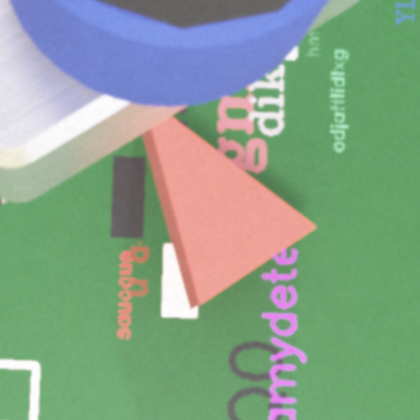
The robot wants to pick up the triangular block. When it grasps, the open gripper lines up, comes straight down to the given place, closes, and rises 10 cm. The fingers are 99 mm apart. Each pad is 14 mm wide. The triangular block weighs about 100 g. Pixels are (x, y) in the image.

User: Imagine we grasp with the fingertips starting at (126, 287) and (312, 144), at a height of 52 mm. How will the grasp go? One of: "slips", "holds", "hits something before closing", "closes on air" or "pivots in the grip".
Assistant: closes on air
